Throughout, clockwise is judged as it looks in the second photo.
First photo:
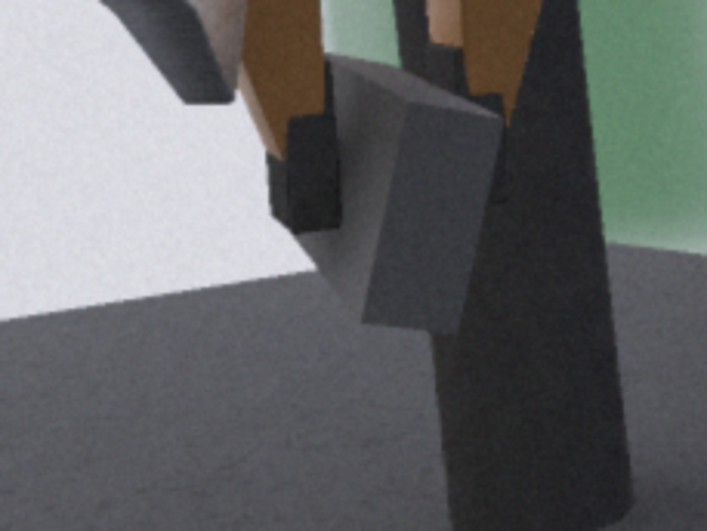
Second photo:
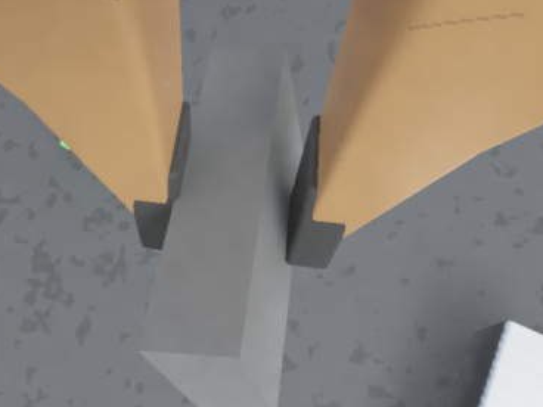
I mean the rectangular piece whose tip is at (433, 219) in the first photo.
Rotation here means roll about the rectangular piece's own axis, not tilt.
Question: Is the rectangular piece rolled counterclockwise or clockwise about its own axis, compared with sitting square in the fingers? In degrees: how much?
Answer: Counterclockwise, 16 degrees

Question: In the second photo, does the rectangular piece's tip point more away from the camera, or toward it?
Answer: Away
